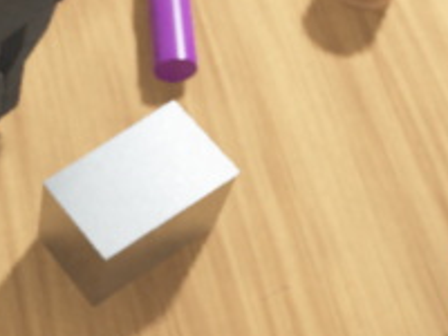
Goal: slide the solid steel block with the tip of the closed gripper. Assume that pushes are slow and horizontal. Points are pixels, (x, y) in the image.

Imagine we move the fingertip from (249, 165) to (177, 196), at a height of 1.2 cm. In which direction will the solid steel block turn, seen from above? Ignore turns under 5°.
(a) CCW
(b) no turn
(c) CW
b
